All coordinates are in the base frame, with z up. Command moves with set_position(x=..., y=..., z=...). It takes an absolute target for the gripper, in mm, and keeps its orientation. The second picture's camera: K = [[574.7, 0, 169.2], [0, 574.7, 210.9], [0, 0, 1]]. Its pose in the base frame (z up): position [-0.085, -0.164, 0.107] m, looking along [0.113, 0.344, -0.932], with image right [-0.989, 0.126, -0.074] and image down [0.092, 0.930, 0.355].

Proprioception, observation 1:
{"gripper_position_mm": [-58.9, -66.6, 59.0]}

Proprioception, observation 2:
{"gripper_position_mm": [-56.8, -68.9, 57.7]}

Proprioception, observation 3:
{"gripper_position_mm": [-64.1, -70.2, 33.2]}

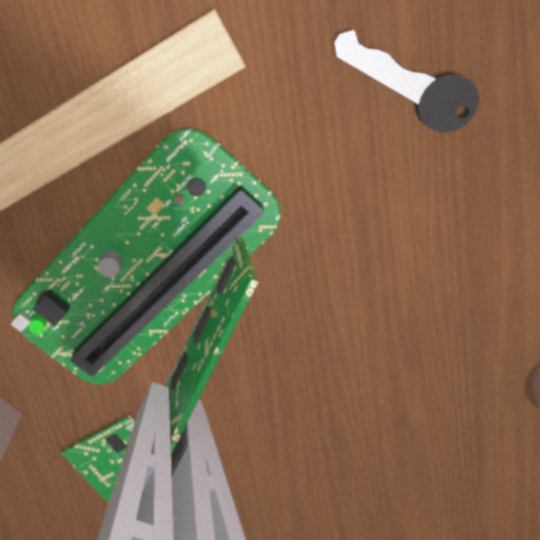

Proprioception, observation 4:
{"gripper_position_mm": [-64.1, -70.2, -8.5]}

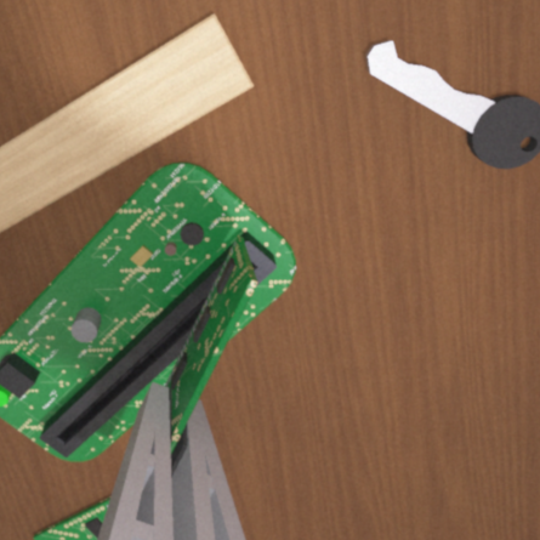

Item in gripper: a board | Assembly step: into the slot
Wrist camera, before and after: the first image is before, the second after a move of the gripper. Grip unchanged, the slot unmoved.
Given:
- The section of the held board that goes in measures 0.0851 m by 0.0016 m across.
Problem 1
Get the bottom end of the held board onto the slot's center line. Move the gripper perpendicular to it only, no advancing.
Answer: set_position(x=-55.5, y=-68.9, z=-8.5)
